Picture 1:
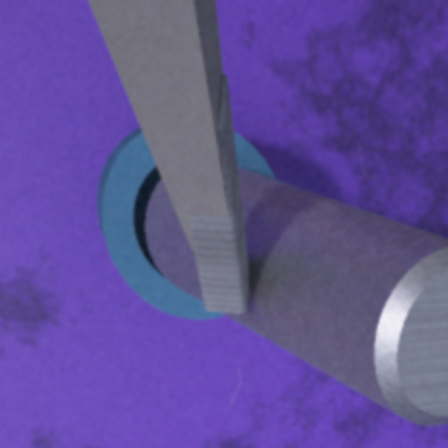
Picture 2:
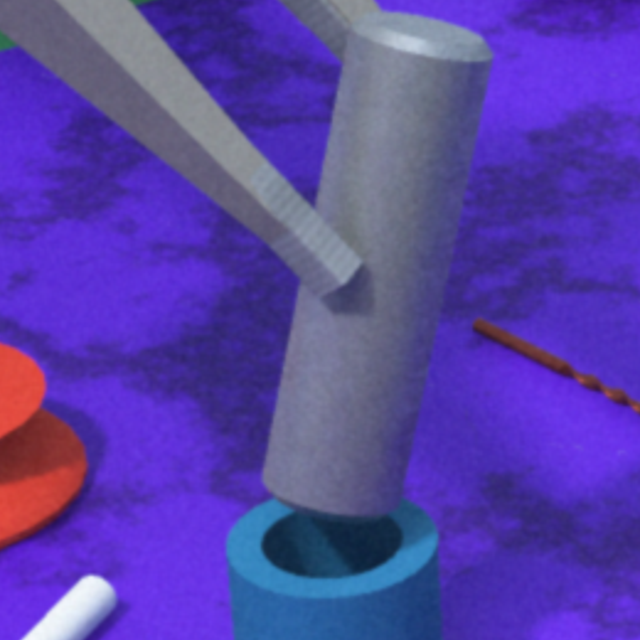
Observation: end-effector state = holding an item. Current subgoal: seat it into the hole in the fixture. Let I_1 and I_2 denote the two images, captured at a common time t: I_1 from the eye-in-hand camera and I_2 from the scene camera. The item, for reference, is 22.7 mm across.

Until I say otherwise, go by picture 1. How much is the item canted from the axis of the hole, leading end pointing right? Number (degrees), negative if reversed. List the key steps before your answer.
Leading end at (200, 226)
50 mm back along its center line: (338, 289)
If it were straight, that would be at (240, 254)
The difference has a component of 100.0 px right
At about 6.79 px/mm, that's 100.0 / 6.79 = 14.7 mm
Its tail end leans asin(14.7 / 50) = 17° that way, so its leading end points left
So: -17
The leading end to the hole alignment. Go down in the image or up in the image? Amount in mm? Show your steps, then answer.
Leading end at (200, 226), hole at (195, 223)
Gap along the axis ≈ 7.7 mm
Pushed straight in, it lands at (195, 222)
Its miss has a component of 0.4 px up in the image
Scale that way ≈ 5.87 px/mm
Offset = 0.4 / 5.87 = 0.1 mm
So: 0.1 mm down
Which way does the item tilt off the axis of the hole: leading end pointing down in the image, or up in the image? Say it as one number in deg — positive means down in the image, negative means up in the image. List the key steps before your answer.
Leading end at (200, 226)
50 mm back along its center line: (338, 289)
If it were straight, that would be at (240, 254)
The difference has a component of 40.3 px down in the image
At about 7.45 px/mm, that's 40.3 / 7.45 = 5.4 mm
Its tail end leans asin(5.4 / 50) = 6° that way, so its leading end points up in the image
So: -6
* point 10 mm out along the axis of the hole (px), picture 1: (202, 227)
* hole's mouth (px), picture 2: (332, 540)
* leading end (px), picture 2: (329, 501)
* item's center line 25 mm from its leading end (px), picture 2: (358, 357)
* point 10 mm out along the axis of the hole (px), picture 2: (329, 489)
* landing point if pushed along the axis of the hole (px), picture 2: (331, 540)
